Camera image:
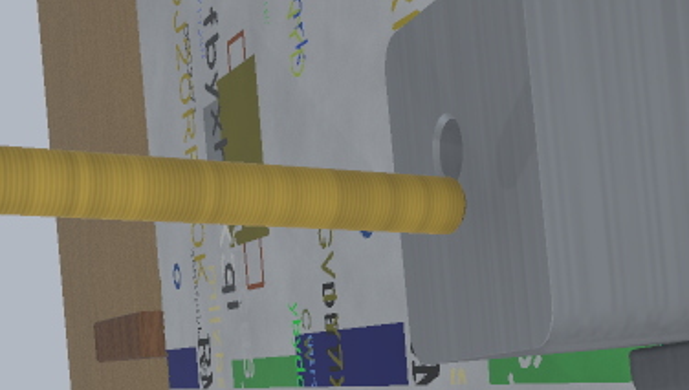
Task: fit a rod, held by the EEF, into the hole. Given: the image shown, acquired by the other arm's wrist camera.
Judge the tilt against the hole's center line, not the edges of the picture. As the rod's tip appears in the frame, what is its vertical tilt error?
Tip tilted down

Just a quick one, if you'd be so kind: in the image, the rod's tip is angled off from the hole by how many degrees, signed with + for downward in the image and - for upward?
+5°

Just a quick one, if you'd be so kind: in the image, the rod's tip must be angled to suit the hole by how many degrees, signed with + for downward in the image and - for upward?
-5°

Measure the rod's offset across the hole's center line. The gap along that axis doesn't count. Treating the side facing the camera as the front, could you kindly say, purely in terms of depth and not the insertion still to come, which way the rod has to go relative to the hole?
Toward the back

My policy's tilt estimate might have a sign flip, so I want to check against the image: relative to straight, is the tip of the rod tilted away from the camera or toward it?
The tip is tilted away from the camera.

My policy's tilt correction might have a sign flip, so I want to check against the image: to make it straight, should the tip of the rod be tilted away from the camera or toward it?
The tip should be tilted toward the camera.

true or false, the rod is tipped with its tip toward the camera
false

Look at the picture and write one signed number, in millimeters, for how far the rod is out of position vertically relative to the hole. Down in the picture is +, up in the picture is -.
+4.8 mm

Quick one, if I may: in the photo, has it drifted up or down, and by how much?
Down, 4.8 mm

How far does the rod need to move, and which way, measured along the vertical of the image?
4.8 mm toward the top
